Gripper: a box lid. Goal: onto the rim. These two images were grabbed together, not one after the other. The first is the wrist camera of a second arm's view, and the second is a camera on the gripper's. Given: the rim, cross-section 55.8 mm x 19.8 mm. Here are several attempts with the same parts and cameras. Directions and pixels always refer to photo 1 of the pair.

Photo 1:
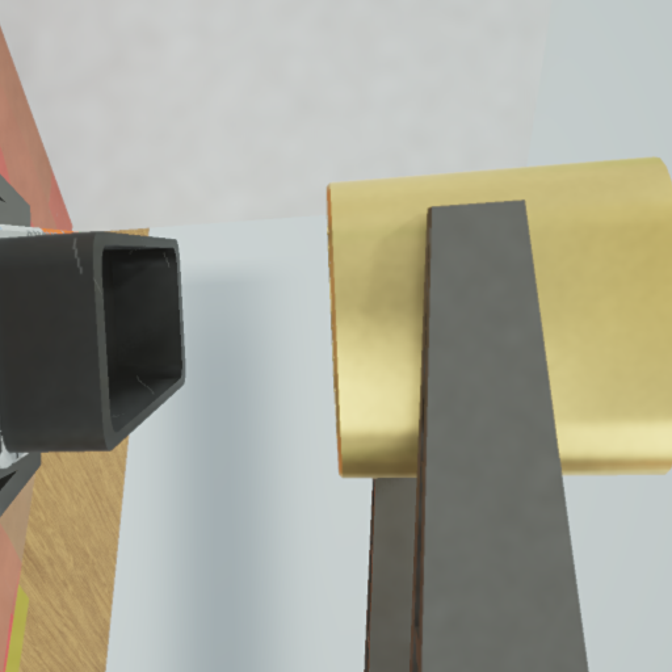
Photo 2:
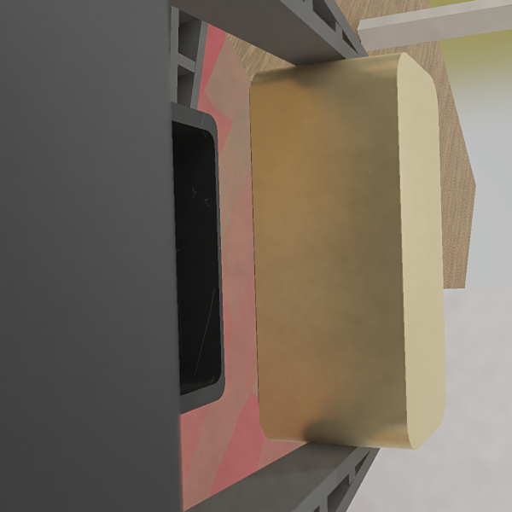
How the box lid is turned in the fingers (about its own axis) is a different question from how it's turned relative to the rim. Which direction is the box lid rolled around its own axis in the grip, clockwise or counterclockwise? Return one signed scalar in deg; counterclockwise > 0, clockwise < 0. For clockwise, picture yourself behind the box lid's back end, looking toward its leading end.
0
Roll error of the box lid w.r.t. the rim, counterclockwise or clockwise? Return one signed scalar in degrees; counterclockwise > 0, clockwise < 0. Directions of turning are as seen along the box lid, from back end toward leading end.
0
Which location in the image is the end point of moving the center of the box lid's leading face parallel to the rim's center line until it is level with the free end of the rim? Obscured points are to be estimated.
(150, 324)

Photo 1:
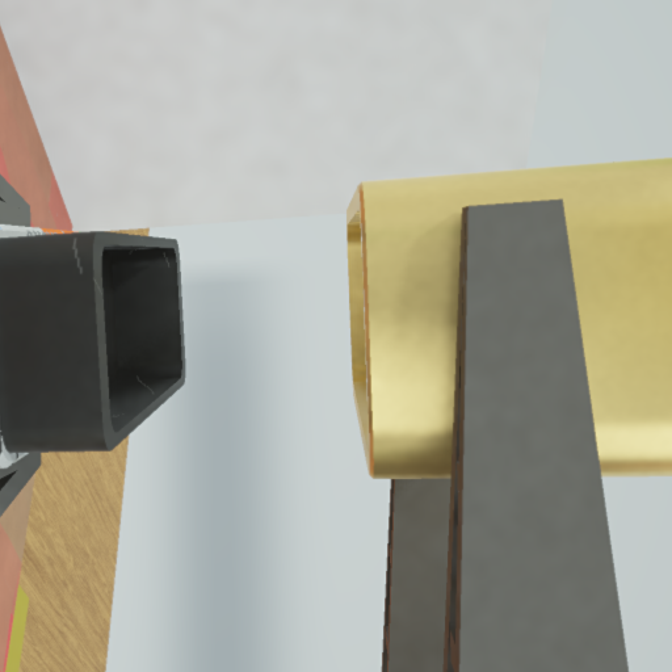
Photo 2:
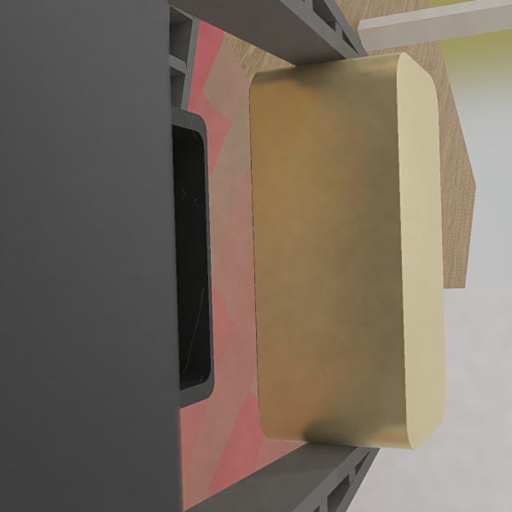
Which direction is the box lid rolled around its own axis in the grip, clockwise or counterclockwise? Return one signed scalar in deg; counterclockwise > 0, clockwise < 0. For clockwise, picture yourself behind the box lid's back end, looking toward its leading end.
0
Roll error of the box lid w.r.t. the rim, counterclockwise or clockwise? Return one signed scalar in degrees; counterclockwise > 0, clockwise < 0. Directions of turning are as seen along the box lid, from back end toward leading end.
0
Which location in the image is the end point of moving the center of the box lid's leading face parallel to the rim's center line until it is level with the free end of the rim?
(150, 325)
